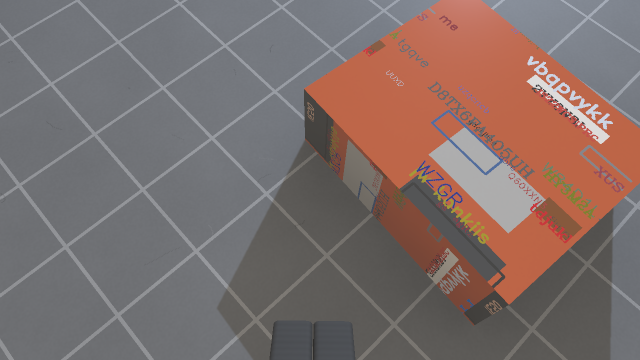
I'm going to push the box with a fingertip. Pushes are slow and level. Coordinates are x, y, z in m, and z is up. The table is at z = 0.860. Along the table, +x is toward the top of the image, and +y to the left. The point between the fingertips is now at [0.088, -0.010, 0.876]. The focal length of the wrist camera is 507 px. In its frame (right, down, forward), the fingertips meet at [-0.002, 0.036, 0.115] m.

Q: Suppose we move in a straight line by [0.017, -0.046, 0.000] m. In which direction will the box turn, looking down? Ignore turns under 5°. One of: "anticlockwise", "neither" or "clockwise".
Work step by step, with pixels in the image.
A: The push goes from [312, 337] to [504, 263].
In the image, it goes mostly right.
The center of mass is at [468, 145]. Projected to the push's height, it's at [471, 140].
The push's line passes below the center of mass.
Pushing right, below the center of mass, turns it counterclockwise.
Answer: anticlockwise
